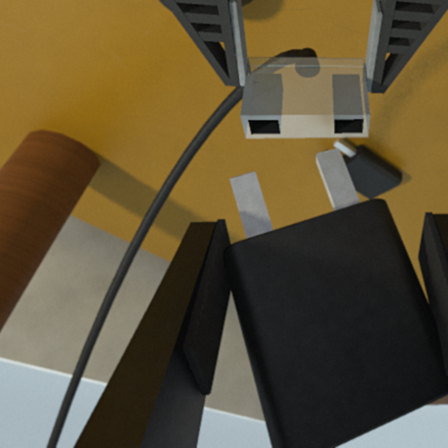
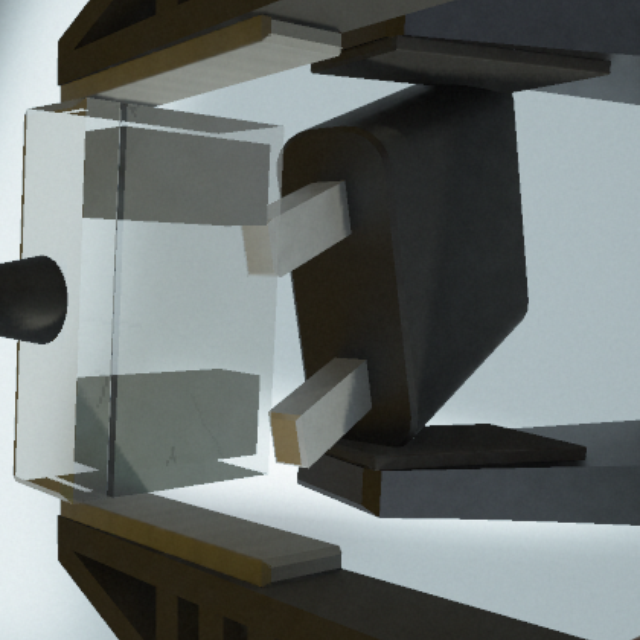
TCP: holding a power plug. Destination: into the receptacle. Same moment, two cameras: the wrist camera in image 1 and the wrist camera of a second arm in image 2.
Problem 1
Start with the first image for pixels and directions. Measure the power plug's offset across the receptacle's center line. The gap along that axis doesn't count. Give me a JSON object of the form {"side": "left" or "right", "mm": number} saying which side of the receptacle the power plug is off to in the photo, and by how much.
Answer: {"side": "left", "mm": 5}

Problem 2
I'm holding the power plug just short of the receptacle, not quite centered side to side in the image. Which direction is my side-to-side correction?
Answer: Rightward.

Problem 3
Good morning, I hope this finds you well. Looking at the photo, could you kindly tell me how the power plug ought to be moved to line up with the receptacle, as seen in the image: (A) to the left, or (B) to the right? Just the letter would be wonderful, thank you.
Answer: B

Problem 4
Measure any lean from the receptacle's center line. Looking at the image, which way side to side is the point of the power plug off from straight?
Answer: Left

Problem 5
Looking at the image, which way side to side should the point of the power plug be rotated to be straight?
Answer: Right

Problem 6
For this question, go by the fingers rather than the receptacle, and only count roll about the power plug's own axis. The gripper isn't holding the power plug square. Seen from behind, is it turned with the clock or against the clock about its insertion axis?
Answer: It's turned with the clock.

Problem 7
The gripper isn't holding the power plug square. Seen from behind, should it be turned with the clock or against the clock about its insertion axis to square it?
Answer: It should be turned against the clock.

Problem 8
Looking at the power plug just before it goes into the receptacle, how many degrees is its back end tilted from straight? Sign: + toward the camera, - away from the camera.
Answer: -11°

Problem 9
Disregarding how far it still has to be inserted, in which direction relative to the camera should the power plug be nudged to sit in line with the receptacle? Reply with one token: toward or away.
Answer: toward
